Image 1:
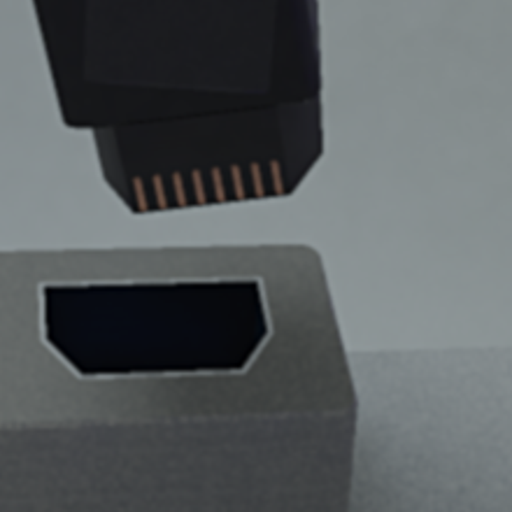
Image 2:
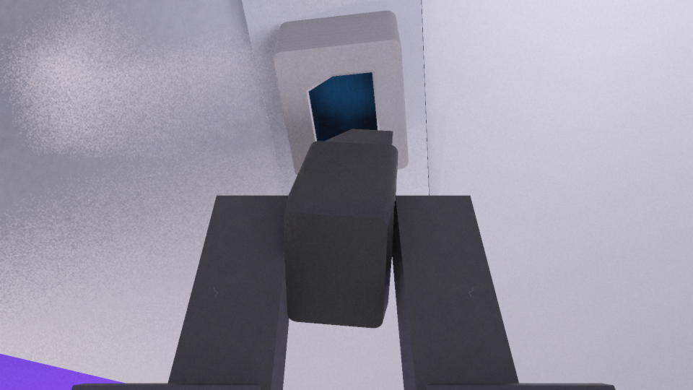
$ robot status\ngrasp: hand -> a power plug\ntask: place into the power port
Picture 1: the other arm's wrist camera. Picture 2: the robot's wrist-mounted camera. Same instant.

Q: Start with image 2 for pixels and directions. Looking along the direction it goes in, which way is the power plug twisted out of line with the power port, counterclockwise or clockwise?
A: It's twisted 7° clockwise out of line.

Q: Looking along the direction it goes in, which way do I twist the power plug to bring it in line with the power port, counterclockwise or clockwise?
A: Twist it 7° counterclockwise.

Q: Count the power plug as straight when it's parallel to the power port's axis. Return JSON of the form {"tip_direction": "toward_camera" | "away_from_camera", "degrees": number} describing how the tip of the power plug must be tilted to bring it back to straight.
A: {"tip_direction": "toward_camera", "degrees": 11}

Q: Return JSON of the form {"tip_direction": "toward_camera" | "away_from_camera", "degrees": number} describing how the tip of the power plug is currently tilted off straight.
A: {"tip_direction": "away_from_camera", "degrees": 11}

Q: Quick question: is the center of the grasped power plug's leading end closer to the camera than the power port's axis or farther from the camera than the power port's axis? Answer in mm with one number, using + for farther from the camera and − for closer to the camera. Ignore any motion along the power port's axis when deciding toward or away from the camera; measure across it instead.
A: 4.6

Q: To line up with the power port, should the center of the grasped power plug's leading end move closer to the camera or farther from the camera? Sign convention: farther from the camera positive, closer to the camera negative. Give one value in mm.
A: -4.6

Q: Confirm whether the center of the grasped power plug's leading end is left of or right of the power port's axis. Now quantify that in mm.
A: right, 2.8 mm

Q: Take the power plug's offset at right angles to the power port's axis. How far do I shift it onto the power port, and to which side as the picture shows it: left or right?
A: 2.8 mm to the left

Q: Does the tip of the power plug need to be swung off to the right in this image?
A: No.

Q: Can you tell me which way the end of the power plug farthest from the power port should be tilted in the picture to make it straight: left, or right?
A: Right
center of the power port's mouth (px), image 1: (156, 326)
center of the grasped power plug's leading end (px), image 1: (214, 158)
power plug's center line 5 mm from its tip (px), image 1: (205, 113)
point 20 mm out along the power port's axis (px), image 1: (162, 134)
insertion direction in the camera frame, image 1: [-0.08, 0.87, 0.48]
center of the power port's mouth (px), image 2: (344, 115)
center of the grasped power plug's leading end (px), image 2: (357, 172)
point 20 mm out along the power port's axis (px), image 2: (344, 164)
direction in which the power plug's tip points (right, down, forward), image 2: [0.11, -0.44, 0.89]
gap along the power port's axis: 16.2 mm
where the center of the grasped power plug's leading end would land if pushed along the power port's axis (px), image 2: (356, 132)
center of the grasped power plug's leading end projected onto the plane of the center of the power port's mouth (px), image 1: (208, 310)
